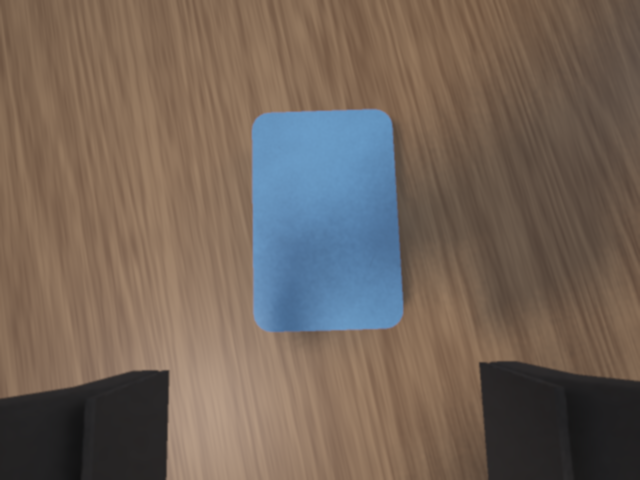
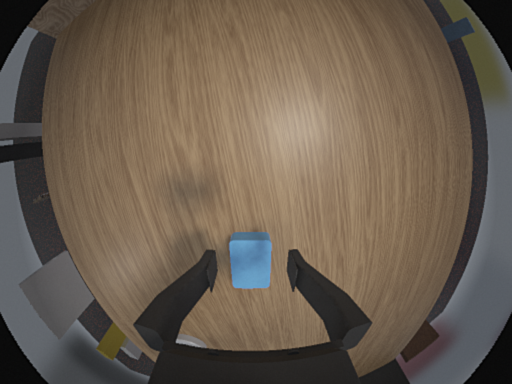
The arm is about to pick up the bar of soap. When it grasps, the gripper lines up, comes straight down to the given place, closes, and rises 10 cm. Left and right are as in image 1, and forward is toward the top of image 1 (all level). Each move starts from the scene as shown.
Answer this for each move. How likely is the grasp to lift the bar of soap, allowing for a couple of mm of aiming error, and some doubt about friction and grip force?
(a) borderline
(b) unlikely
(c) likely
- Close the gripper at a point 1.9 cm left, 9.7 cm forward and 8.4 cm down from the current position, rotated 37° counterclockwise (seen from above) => b
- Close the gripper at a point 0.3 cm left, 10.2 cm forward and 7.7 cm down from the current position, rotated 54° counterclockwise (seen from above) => b
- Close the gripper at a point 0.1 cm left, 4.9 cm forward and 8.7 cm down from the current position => c
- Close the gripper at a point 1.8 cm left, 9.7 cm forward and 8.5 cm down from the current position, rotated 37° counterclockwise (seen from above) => b
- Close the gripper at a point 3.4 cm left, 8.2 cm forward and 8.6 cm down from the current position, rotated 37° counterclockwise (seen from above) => b
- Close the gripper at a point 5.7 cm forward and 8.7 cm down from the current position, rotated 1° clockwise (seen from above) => c
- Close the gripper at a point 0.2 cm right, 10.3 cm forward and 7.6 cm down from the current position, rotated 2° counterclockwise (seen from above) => a
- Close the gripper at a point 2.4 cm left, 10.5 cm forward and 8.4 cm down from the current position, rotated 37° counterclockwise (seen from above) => b
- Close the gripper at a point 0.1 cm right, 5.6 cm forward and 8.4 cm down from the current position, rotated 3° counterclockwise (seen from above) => c
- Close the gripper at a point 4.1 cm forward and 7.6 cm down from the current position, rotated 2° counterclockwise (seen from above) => c
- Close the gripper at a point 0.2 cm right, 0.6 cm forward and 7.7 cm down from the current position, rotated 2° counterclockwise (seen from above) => b
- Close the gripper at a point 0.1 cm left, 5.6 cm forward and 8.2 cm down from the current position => c
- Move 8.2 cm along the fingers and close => b
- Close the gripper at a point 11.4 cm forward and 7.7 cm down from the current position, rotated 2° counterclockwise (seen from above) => b
